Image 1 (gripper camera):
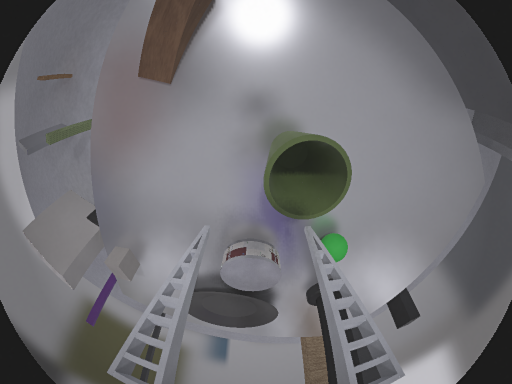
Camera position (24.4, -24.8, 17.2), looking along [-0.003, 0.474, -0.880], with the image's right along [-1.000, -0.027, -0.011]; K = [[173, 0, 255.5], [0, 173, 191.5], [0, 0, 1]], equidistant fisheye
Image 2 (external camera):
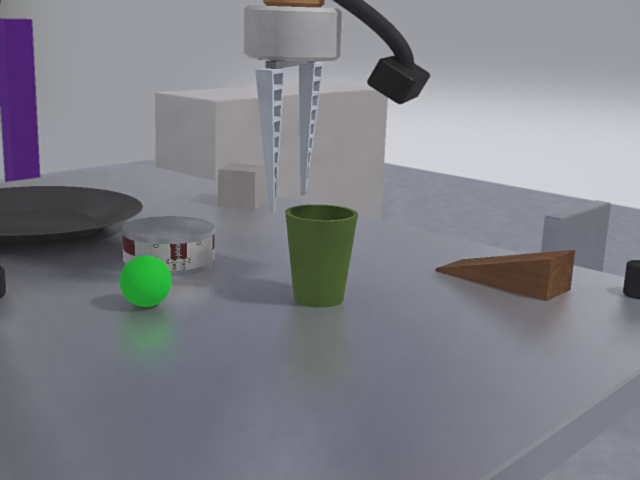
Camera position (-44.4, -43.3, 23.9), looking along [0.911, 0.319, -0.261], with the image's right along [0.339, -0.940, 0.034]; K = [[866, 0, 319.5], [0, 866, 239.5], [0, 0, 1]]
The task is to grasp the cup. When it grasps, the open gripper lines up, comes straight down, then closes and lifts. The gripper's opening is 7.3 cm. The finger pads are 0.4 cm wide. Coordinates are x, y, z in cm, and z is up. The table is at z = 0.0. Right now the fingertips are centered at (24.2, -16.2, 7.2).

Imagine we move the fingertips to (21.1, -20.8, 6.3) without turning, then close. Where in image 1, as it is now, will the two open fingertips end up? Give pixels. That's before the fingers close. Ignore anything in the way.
(251, 168) and (350, 171)

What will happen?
It's held firmly, and lifts cleanly.

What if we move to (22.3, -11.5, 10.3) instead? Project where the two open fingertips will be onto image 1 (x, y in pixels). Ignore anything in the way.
(234, 294) and (320, 291)

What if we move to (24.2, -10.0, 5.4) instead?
(221, 260) and (289, 261)

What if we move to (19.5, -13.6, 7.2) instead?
(269, 253) and (345, 248)

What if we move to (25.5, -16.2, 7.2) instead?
(195, 226) and (288, 228)
